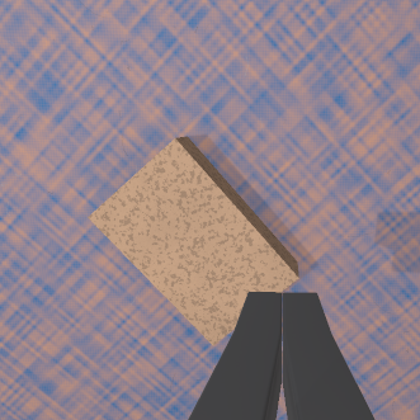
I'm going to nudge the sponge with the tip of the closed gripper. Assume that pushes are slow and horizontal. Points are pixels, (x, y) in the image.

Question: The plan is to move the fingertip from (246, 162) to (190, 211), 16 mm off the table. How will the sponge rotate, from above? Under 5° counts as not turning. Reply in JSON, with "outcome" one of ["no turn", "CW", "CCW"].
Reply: {"outcome": "CCW"}
